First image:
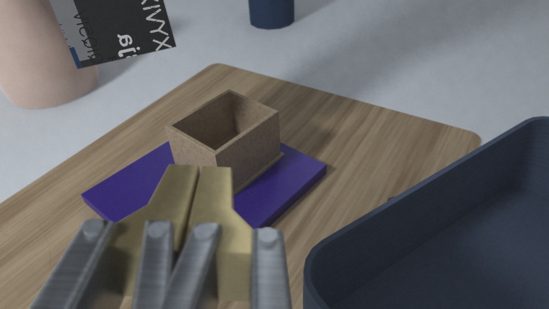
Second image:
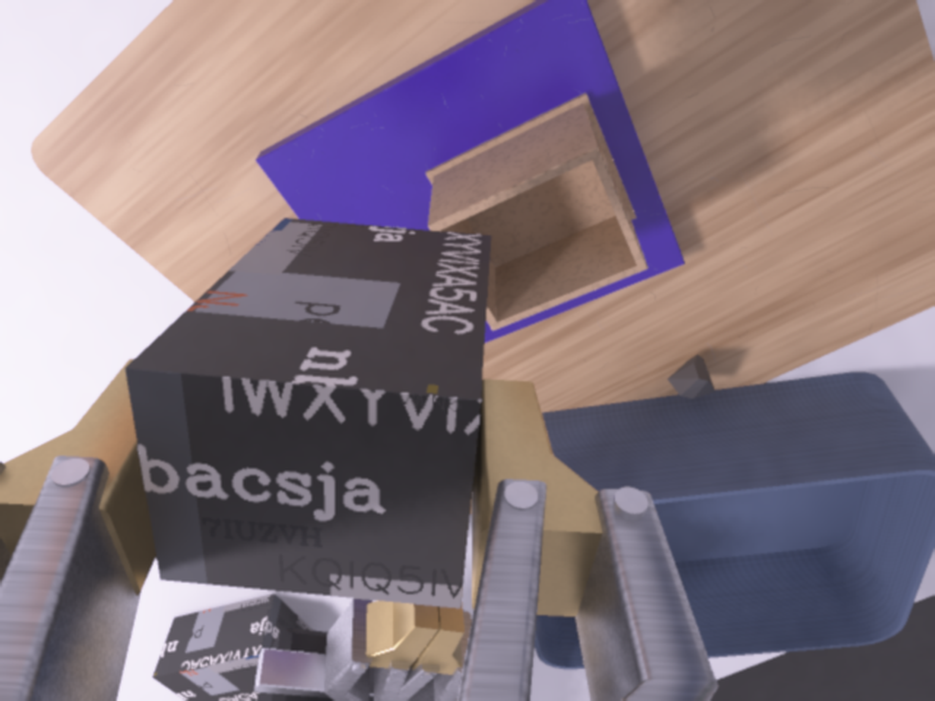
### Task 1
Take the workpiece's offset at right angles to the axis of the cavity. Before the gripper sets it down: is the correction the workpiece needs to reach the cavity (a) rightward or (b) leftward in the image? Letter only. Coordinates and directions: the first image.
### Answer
a
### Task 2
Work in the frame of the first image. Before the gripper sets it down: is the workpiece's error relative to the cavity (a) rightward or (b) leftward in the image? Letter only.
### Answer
b
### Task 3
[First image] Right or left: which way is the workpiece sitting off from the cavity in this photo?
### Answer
left
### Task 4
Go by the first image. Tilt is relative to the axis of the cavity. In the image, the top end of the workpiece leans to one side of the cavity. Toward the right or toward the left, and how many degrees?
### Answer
Toward the left, 3°
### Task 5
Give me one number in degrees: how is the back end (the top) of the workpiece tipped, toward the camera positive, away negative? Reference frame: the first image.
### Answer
-12°
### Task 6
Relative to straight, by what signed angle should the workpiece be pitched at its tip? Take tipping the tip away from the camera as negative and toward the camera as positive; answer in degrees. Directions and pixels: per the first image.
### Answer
-12°
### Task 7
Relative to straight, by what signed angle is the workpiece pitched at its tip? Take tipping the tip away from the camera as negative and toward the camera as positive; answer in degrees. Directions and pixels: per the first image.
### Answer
+12°
